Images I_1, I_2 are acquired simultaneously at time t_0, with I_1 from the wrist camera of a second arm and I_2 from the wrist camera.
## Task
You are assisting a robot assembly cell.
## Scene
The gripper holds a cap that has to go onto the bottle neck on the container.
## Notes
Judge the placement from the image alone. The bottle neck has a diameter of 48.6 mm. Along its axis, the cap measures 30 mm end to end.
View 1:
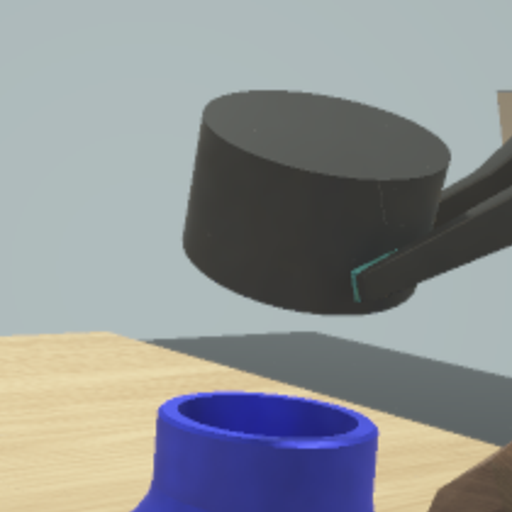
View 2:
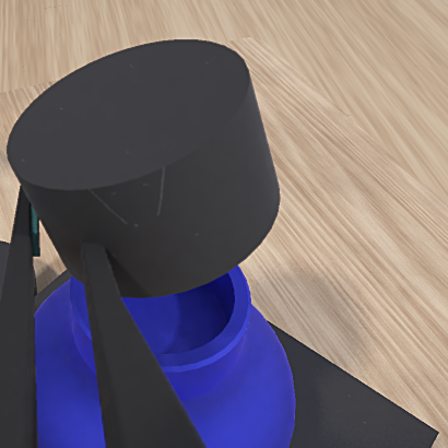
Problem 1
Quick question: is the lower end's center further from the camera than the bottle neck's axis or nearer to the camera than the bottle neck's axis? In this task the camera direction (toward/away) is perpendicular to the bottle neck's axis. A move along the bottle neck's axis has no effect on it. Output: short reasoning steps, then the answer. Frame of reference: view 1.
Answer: View 1: lower end at (298, 258), bottle neck at (267, 414)
View 2: lower end at (162, 210), bottle neck at (158, 287)
Let g be the gap along the axis, d the offset away from view 1's camera, and s the offset to the right in view 1
s ≈ 4.2 mm
In view 1 it looks 34.3 mm out along the axis: 0.98 g + 0.22 d = 34.3
In view 2 it looks -0.9 mm across the axis (right is positive): 0.87 d - 0.49 s = -0.9
Solving: g = 34.7 mm, d = 1.3 mm
Answer: Further
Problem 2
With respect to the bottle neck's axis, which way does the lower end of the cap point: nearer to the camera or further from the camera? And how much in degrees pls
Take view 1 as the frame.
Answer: 20° further
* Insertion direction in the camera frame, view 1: [-0.07, 0.99, 0.10]
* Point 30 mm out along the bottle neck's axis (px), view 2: (166, 211)
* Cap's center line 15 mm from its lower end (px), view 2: (142, 160)
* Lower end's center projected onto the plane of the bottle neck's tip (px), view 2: (154, 299)
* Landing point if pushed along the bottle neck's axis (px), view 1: (286, 415)
